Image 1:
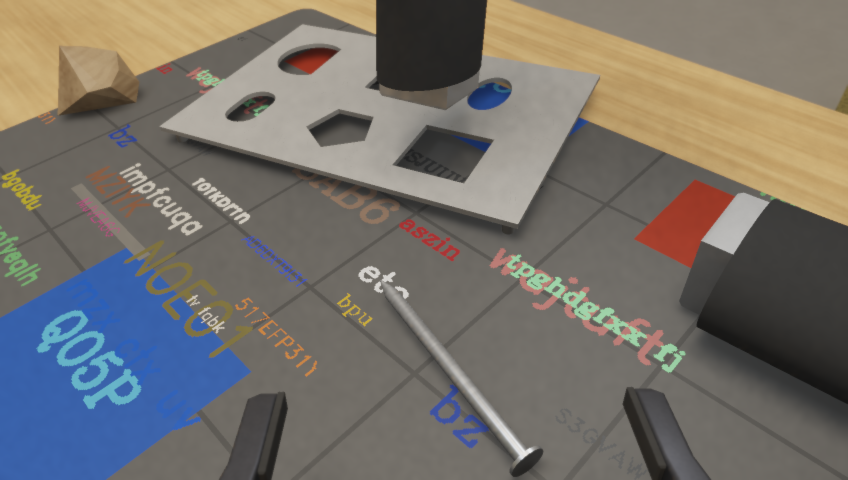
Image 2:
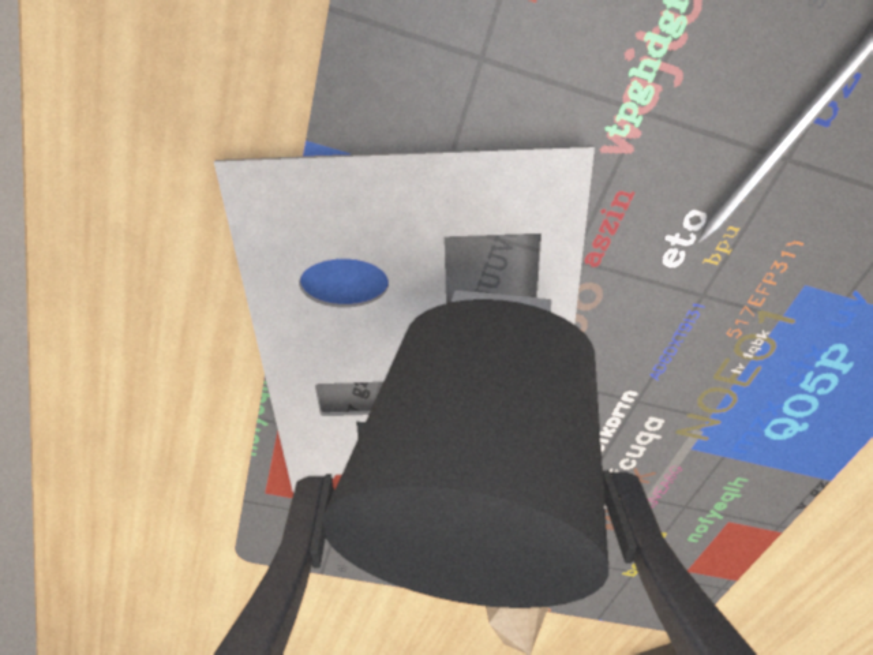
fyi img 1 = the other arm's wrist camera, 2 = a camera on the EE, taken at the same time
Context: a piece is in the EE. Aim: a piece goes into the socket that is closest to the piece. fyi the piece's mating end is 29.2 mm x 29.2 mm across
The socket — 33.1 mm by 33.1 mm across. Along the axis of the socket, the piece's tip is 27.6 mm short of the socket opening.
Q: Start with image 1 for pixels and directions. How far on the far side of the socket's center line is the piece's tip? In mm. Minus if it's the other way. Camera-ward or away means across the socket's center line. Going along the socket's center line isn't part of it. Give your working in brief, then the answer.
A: Image 1: leading end at [429, 92], socket at [444, 152]
Image 2: leading end at [500, 332], socket at [492, 278]
Let g be the gap along the axis, d the offset away from image 1's camera, and s the offset to the right in image 1
s ≈ -4.7 mm
In image 1 it looks 23.8 mm out along the axis: 0.82 g + 0.58 d + 0.01 s = 23.8
In image 2 it looks -0.9 mm across the axis (right is positive): -0.96 d - 0.27 s = -0.9
Solving: g = 27.5 mm, d = 2.3 mm
Final answer: +2.3

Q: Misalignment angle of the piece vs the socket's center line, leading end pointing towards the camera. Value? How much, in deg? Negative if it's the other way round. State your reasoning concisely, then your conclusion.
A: Leading end at [429, 92]
30 mm back along its center line: [433, 14]
If it were straight, that would be at [425, 19]
The difference has a component of 6.2 px away from the camera
At about 1.14 px/mm, that's 6.2 / 1.14 = 5.4 mm
Its back end leans asin(5.4 / 30) = 10° that way, so its leading end points towards the camera
Final answer: +10

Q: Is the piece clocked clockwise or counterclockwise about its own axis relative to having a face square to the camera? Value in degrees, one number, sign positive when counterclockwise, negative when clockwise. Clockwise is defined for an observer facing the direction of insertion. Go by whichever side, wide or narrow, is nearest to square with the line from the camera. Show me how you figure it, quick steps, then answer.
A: Across its leading end, its midline runs from [399, 86] to [461, 99]
Square to the camera, that would run from [395, 91] to [464, 94]
So it's rolled about 27° clockwise
Final answer: -27

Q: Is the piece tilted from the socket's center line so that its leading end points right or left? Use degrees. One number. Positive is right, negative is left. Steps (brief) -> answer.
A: Leading end at [429, 92]
30 mm back along its center line: [433, 14]
If it were straight, that would be at [425, 19]
The difference has a component of 8.2 px right
At about 2.71 px/mm, that's 8.2 / 2.71 = 3.0 mm
Its back end leans asin(3.0 / 30) = 6° that way, so its leading end points left
Final answer: -6

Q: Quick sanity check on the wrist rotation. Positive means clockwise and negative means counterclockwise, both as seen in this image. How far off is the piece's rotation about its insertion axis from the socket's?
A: 2°

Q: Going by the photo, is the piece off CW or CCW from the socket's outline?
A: It's off 2° CW.

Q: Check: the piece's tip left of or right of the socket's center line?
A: Left

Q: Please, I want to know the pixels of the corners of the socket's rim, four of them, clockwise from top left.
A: [426, 124], [494, 139], [464, 183], [391, 165]

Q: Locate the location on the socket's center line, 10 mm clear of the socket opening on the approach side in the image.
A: [443, 132]

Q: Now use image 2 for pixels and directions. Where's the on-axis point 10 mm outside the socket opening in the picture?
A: [494, 291]

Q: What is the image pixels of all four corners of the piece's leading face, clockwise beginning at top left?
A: [458, 290], [549, 298], [540, 372], [456, 363]

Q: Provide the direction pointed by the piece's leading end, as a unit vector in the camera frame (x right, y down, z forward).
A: [0.19, -0.52, 0.83]

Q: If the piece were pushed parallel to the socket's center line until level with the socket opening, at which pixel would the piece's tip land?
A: [492, 291]

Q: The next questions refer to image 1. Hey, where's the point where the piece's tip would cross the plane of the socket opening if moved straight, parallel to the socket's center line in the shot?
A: [433, 149]
